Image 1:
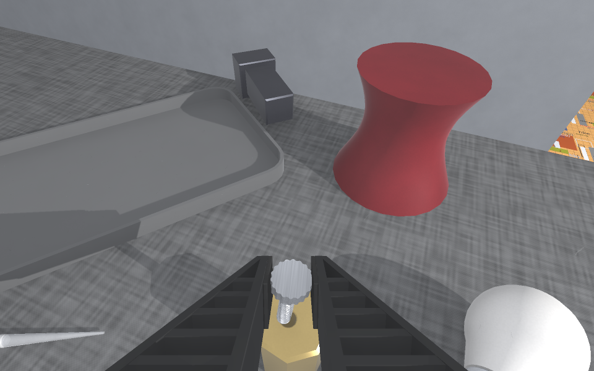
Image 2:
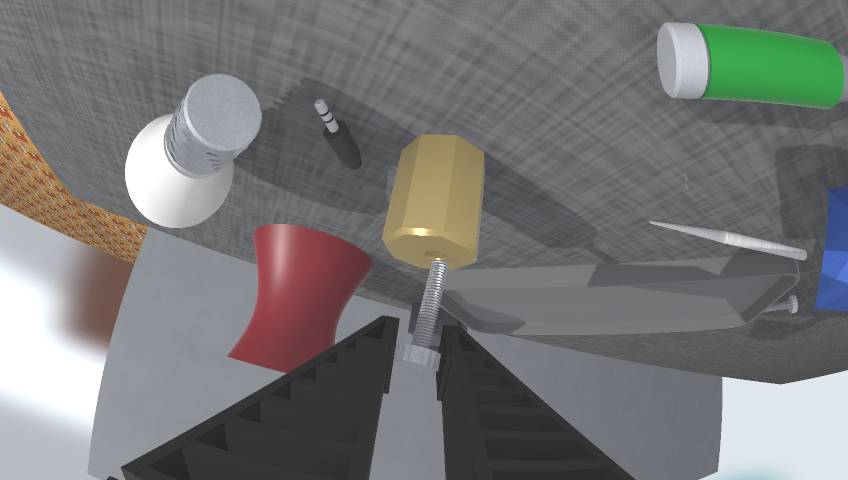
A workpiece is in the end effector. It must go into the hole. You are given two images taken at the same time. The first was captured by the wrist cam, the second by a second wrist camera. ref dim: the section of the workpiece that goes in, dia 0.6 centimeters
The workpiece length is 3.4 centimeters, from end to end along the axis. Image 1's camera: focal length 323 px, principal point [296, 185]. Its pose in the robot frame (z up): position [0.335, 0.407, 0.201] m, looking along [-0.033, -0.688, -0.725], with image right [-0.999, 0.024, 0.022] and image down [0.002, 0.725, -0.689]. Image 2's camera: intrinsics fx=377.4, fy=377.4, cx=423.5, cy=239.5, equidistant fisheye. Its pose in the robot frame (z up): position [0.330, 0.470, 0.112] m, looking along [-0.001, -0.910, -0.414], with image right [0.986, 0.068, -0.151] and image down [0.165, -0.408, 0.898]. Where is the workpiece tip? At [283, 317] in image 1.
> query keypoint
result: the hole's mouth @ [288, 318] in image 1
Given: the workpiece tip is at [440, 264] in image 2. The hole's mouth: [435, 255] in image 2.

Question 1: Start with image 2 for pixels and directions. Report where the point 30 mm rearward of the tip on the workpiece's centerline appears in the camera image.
[418, 353]
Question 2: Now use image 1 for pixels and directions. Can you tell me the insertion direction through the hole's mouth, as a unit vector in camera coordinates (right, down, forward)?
[-0.02, 0.69, 0.72]
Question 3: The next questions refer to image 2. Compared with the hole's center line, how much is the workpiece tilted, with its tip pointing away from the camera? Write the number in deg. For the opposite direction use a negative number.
1
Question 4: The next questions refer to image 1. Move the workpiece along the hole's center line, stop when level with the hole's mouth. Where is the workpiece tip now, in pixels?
[283, 319]
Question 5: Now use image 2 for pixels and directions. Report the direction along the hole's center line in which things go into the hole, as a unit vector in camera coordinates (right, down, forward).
[0.15, -0.90, 0.41]
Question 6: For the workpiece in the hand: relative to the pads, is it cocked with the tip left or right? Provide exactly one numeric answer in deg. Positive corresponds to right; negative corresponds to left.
7
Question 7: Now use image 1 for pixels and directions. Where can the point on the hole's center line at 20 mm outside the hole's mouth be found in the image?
[288, 297]
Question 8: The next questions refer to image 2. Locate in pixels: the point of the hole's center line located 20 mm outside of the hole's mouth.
[427, 313]
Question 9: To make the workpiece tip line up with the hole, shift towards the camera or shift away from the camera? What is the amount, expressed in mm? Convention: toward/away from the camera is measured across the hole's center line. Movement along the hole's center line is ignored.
Away, 0.4 mm
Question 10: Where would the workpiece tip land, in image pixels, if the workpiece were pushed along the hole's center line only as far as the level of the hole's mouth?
[441, 255]
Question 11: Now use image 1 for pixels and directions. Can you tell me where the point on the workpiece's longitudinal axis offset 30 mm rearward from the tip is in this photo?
[290, 283]
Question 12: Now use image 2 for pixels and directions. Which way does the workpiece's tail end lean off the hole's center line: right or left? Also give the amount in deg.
Left, 5°
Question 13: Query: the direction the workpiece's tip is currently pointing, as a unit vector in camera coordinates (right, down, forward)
[0.24, -0.88, 0.42]
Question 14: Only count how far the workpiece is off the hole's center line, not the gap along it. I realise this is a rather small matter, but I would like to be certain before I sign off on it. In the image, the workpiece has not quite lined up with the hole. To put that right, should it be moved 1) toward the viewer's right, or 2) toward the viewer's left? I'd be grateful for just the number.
2
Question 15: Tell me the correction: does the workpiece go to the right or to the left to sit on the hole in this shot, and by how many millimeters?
To the left, 1.9 millimeters
